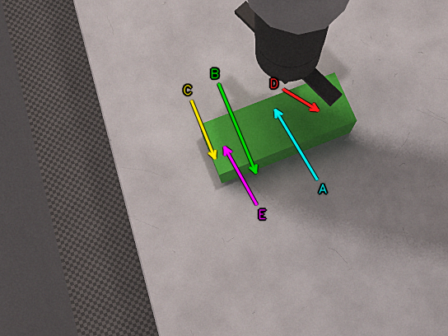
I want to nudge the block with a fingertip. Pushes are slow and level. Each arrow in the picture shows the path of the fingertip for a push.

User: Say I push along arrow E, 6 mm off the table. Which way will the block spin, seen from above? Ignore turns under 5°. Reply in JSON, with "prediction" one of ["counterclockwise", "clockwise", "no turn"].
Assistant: {"prediction": "clockwise"}
